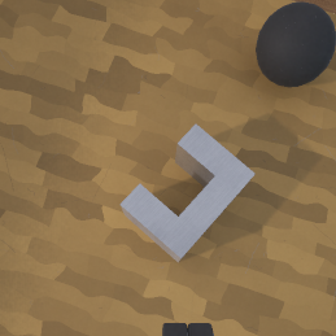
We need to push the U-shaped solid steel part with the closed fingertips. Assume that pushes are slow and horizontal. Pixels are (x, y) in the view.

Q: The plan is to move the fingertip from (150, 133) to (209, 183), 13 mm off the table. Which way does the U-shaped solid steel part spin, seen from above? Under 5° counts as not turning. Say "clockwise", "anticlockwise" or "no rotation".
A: clockwise
